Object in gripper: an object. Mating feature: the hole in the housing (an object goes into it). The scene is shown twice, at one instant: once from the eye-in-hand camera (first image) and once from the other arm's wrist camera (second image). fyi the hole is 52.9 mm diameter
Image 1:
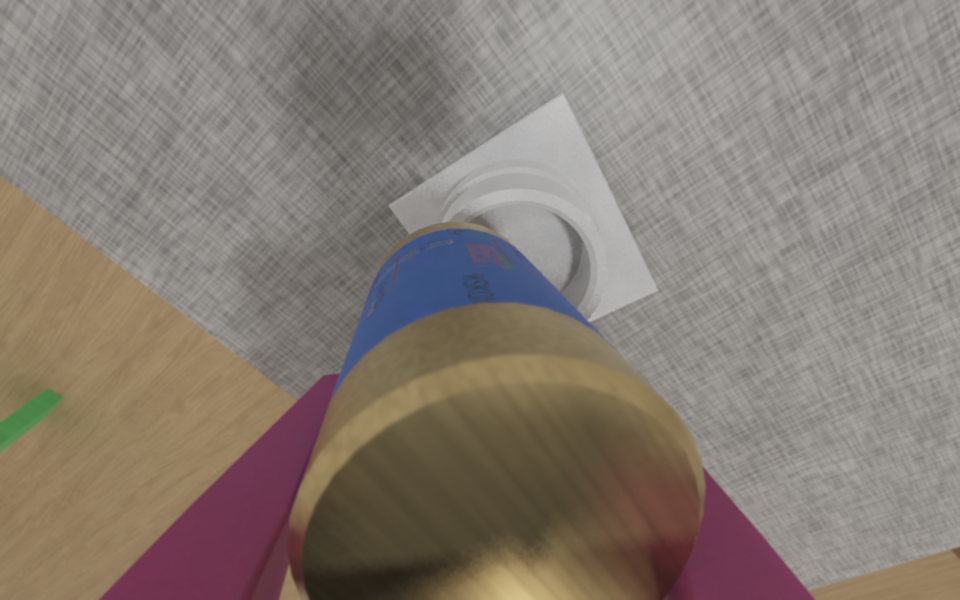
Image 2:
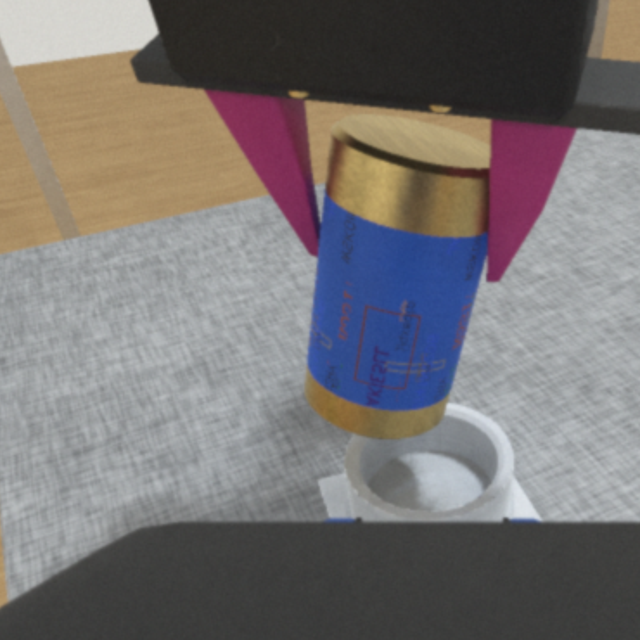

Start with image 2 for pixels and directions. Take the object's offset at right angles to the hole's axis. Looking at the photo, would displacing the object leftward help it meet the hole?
No

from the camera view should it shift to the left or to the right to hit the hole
to the right

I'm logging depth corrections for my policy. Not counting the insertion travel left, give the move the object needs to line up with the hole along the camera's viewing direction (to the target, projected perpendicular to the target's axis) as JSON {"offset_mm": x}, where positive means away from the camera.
{"offset_mm": -7.6}

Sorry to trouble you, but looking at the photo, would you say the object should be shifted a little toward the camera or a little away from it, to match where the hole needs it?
toward

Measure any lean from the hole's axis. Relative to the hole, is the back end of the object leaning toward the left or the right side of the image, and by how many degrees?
Toward the right side, 13 degrees

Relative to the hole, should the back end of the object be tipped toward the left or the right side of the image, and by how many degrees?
Toward the left side, 13 degrees

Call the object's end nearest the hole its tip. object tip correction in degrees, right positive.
13

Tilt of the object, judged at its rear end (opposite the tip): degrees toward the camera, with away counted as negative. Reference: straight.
-6°

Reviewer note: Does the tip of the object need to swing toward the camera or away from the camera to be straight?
The tip needs to swing 6° away from the camera.
